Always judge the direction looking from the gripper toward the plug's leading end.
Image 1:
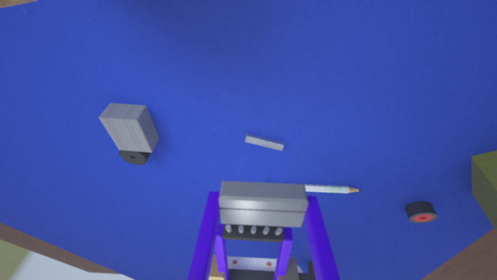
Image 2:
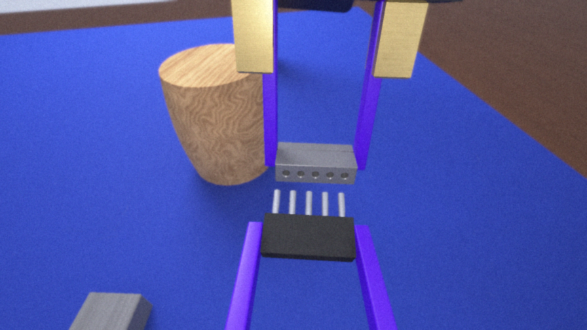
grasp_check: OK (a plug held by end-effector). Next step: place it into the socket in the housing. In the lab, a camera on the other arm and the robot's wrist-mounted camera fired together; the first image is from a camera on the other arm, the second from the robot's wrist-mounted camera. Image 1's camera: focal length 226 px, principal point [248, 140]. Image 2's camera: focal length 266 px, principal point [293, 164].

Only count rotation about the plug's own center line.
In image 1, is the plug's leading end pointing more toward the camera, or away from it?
Toward
